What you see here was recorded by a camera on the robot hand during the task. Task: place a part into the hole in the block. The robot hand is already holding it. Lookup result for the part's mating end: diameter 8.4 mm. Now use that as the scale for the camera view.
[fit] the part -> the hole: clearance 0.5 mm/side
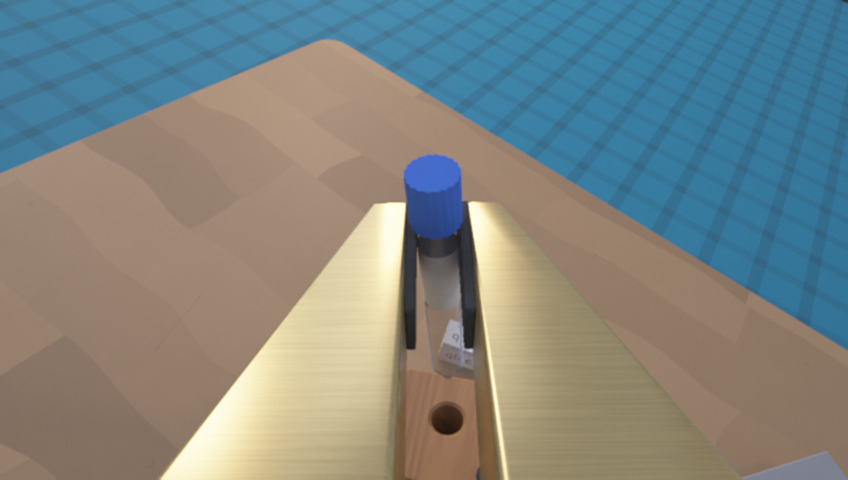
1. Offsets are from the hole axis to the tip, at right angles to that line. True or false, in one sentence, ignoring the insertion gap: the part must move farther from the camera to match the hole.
False, it must not move farther from the camera.
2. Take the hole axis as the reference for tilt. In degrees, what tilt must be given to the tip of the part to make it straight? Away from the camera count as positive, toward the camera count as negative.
-2°
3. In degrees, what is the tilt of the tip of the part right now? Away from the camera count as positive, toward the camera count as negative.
+2°
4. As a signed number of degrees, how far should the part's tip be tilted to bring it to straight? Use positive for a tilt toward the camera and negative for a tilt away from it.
+2°
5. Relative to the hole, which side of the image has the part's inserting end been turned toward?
Right
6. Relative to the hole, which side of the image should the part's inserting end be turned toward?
Left
